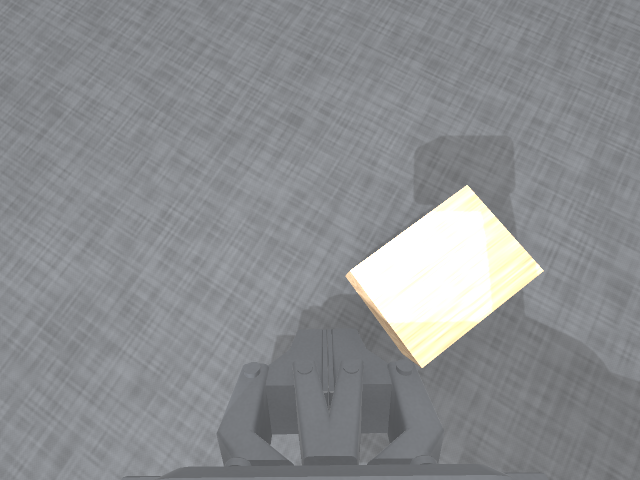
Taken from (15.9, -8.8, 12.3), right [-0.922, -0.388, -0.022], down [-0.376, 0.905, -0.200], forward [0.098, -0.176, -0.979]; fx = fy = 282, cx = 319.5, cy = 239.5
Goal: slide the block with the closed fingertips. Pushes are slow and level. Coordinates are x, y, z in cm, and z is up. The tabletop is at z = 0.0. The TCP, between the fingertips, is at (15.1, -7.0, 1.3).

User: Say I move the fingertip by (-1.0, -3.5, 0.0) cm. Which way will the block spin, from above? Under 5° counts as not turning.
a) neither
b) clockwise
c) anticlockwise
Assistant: b

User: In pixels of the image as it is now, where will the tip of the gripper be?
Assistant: (385, 272)

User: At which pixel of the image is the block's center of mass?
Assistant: (433, 273)

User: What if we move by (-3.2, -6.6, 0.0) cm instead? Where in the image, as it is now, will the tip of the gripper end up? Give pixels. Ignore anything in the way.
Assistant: (466, 222)

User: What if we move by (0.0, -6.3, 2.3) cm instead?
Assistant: (401, 177)
